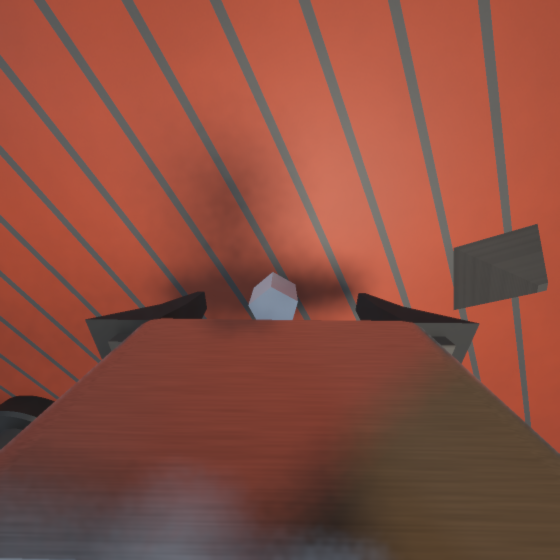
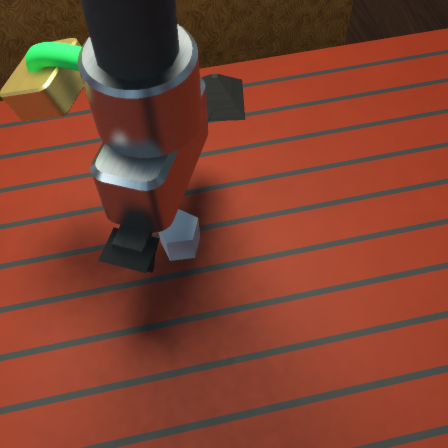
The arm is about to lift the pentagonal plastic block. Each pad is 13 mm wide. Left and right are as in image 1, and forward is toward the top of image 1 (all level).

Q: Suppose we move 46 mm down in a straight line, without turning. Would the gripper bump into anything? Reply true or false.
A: true
